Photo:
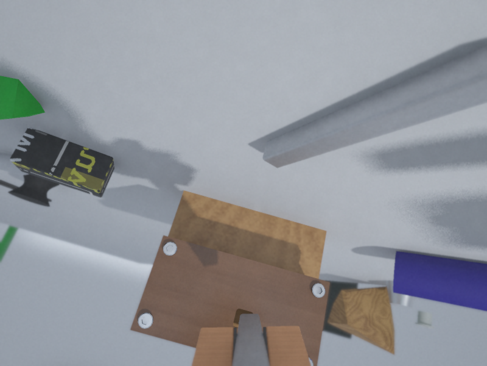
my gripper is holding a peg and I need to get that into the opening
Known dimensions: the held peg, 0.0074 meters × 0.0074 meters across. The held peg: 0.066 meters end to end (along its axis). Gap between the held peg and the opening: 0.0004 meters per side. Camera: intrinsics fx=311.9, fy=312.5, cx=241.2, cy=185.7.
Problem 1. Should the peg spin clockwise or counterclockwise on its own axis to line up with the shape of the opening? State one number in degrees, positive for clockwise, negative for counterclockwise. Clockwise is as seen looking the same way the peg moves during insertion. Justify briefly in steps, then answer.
Across its tip, its midline runs from (241, 324) to (258, 323)
Matched to the opening, that would run from (241, 321) to (258, 326)
So it's rolled about 16° counterclockwise
Final answer: +16
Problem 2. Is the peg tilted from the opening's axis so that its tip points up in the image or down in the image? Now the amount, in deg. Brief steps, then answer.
Tip at (249, 324)
30 mm back along its center line: (250, 343)
If it were straight, that would be at (263, 333)
The difference has a component of 10.3 px down in the image
At about 3.78 px/mm, that's 10.3 / 3.78 = 2.7 mm
Its tail end leans asin(2.7 / 30) = 5° that way, so its tip points up in the image
Final answer: Up, 5°
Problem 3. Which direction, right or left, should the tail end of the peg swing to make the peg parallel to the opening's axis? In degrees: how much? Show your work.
Tip at (249, 324)
30 mm back along its center line: (250, 343)
If it were straight, that would be at (263, 333)
The difference has a component of 13.0 px left
At about 3.38 px/mm, that's 13.0 / 3.38 = 3.8 mm
Its tail end leans asin(3.8 / 30) = 7° that way, so its tip points right
Final answer: Right, 7°
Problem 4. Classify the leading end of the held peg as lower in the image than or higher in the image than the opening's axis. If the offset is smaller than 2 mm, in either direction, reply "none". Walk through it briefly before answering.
Tip at (249, 324), opening at (243, 319)
Gap along the axis ≈ 26.6 mm
Pushed straight in, it lands at (242, 318)
Its miss has a component of 0.7 px up in the image
Scale that way ≈ 2.34 px/mm
Offset = 0.7 / 2.34 = 0.3 mm
Final answer: none
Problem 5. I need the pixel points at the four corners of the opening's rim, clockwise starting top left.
(237, 307), (254, 312), (249, 331), (232, 326)
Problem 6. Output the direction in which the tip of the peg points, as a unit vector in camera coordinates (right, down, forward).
[0.02, 0.24, 0.97]
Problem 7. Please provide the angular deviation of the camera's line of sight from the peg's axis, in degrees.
10°
